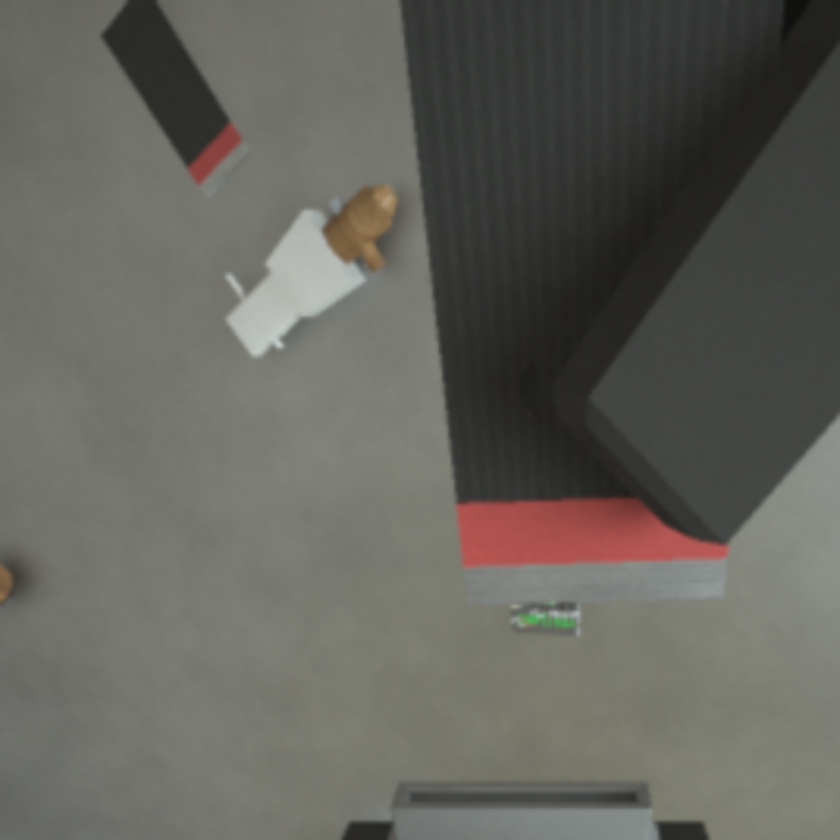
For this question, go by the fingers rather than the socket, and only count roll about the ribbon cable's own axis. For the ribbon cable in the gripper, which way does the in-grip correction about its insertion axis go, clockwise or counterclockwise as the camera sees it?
counterclockwise
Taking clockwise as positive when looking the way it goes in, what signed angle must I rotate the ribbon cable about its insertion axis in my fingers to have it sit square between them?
-24.1°
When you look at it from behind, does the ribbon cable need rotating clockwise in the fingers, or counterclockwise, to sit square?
counterclockwise
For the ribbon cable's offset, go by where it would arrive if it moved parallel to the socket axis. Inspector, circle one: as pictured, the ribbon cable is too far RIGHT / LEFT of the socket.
Right
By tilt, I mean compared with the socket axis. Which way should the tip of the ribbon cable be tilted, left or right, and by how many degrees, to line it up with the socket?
Left, 1.7 degrees
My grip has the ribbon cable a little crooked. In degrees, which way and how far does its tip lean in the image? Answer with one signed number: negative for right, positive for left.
-1.7°
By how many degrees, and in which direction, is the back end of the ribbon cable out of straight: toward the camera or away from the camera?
3.2°, toward the camera
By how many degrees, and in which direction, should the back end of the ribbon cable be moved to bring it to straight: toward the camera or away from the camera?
3.2°, away from the camera
